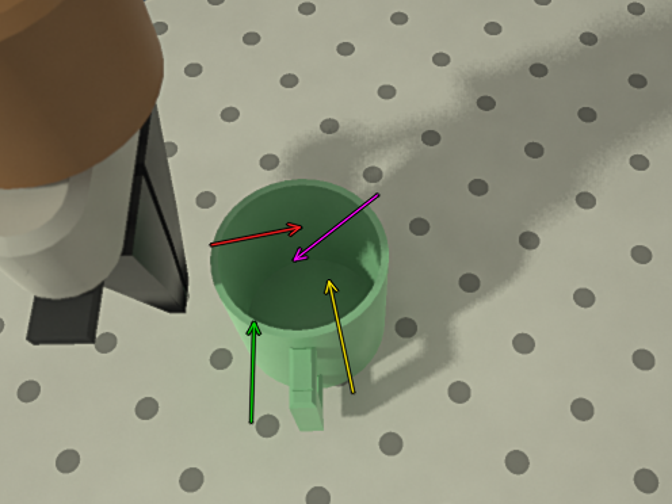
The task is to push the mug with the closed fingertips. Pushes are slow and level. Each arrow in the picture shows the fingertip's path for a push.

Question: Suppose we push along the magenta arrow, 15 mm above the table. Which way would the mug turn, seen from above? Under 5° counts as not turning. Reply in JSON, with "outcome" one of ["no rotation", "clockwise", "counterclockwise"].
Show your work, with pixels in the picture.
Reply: The push goes from (377, 195) to (294, 259).
In the picture, it goes mostly left.
The center of mass is at (308, 306). Projected to the push's height, it's at (311, 320).
The push's line passes above the center of mass.
Pushing left, above the center of mass, turns it counterclockwise.
Answer: {"outcome": "counterclockwise"}
